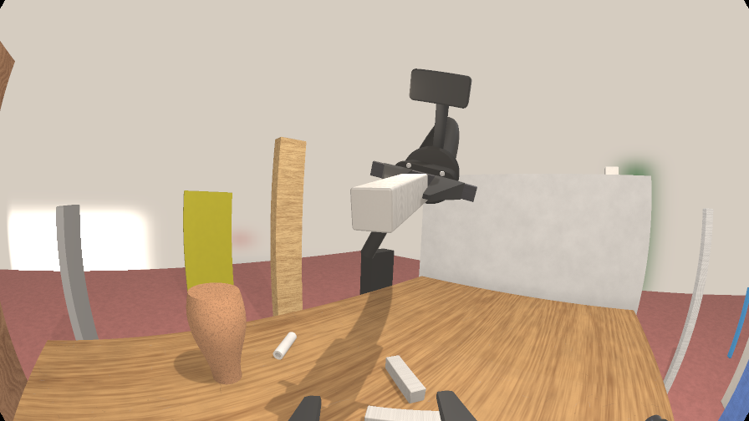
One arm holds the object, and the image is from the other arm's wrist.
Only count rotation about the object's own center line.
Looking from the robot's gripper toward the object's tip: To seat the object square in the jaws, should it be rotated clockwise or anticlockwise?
Anticlockwise
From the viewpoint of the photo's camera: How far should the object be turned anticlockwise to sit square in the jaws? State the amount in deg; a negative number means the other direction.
-13.6
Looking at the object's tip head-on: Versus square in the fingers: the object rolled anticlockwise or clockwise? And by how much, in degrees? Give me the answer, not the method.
Anticlockwise, 13.6 degrees
